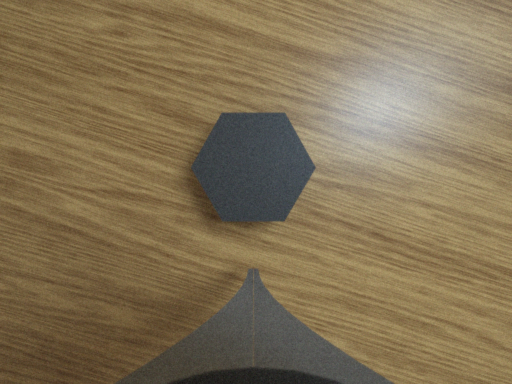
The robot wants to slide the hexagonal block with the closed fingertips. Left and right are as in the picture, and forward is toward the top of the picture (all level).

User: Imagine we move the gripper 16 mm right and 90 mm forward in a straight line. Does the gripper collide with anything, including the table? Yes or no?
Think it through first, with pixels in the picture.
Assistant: Path of the gripper's tip: [253, 271] to [281, 115]
Height above the table: 14 mm to 14 mm
After 30 mm, a finger hits the hexagonal block at [268, 220].
Answer: Yes
